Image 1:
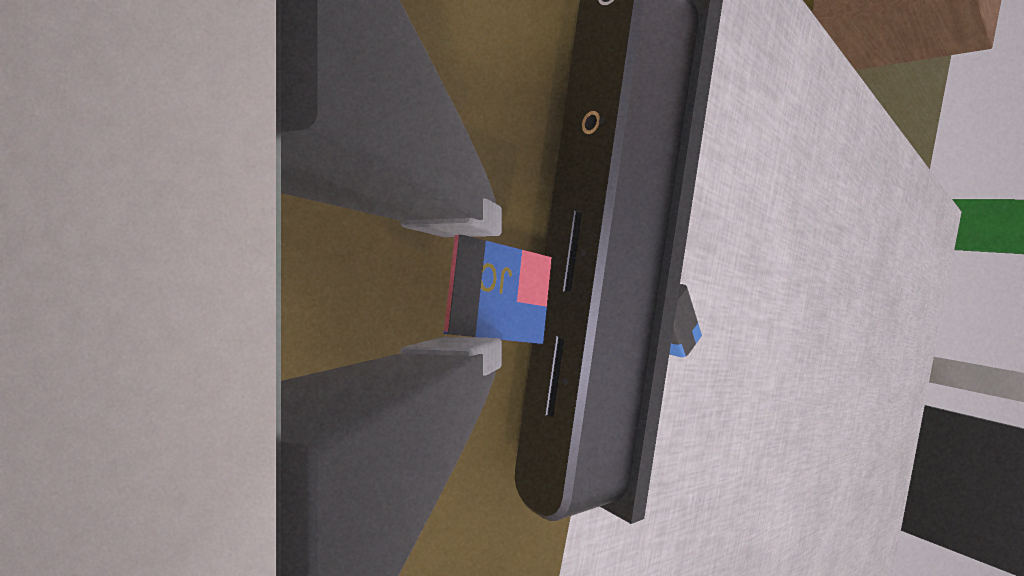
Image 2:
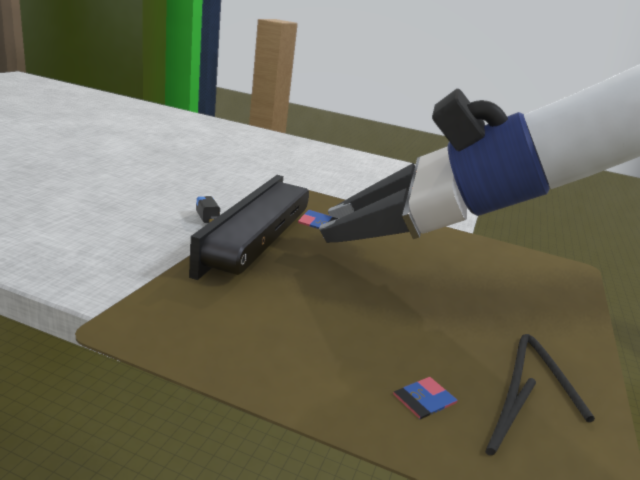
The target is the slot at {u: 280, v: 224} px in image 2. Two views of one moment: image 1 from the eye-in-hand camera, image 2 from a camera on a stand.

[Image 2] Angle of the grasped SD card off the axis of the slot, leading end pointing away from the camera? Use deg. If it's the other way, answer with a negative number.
3
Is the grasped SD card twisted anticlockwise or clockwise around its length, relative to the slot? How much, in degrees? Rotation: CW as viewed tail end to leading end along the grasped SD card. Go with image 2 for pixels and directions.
7 degrees anticlockwise
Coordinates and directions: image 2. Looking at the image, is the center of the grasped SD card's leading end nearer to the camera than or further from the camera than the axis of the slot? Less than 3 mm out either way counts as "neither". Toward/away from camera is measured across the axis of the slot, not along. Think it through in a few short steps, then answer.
Image 2: leading end at [303, 216], slot at [280, 224]
Image 1: leading end at [545, 300], slot at [572, 251]
Let g be the gap along the axis, d the offset away from image 2's camera, and s the offset downward in image 2
s ≈ -12.3 mm
In image 2 it looks 18.5 mm out along the axis: 0.96 g + 0.29 d = 18.5
In image 1 it looks 14.5 mm across the axis (down is positive): 0.93 d - 0.37 s = 14.5
Solving: g = 16.0 mm, d = 10.7 mm
Answer: further
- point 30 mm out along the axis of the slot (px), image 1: [498, 239]
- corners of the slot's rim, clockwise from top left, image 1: [575, 211], [581, 211], [570, 291], [563, 290]
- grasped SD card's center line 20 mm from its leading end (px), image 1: [489, 290]
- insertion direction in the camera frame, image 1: [0.74, 0.07, 0.67]
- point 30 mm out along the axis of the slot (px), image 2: [311, 232]
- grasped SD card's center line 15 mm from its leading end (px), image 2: [318, 220]
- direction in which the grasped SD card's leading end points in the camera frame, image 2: [-0.92, -0.28, 0.27]
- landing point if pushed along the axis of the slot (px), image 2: [286, 212]
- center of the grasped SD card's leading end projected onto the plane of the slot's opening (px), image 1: [582, 302]
